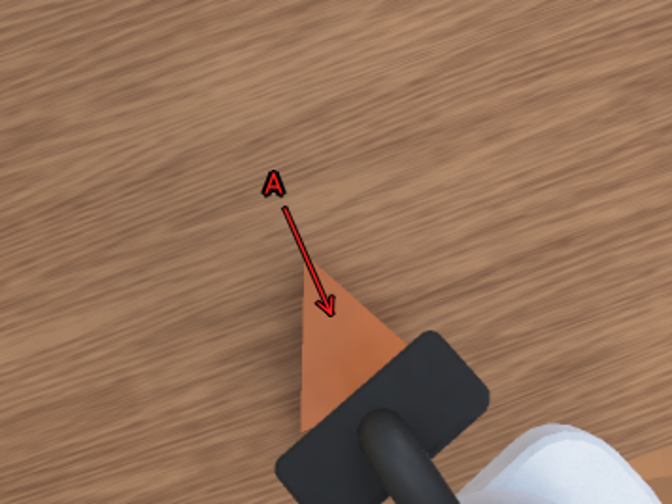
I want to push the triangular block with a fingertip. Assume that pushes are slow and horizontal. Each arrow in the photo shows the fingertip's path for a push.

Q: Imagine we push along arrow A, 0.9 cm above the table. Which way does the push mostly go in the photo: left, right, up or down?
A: down

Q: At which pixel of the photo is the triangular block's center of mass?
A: (347, 351)

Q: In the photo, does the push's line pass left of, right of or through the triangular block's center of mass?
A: Through it

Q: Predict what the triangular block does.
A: It slides along with almost no turn.
